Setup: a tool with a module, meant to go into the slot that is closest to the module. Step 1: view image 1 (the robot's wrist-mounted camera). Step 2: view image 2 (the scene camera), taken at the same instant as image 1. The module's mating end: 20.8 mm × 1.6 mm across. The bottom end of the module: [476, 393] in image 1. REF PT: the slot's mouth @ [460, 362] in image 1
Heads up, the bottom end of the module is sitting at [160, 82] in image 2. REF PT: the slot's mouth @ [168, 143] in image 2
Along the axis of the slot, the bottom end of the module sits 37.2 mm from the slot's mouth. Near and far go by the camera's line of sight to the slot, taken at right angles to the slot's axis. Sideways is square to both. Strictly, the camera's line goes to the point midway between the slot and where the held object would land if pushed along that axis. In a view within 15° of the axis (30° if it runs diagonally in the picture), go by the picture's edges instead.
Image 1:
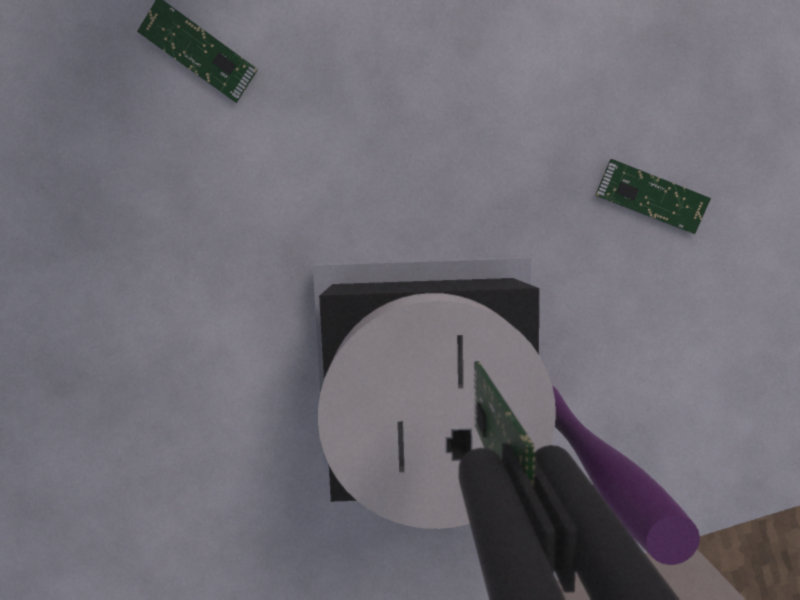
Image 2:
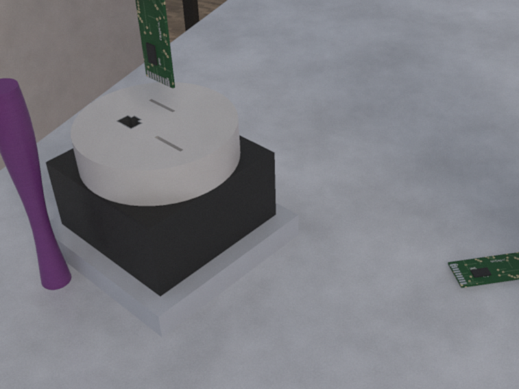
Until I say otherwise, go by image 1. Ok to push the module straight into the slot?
Yes. It's lined up and straight, so slide it straight in.
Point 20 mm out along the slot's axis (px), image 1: [468, 377]
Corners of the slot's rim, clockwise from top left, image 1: [457, 335], [462, 334], [463, 388], [457, 388]
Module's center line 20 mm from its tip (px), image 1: [489, 417]
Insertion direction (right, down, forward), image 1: [-0.02, -0.14, 0.99]
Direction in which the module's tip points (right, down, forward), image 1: [-0.01, -0.14, 0.99]
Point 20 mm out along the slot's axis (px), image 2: [164, 111]
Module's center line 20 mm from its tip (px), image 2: [155, 45]
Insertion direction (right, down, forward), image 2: [0.03, 0.79, 0.61]
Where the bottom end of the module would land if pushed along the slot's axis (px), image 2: [168, 143]
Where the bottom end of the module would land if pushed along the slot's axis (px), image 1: [460, 361]
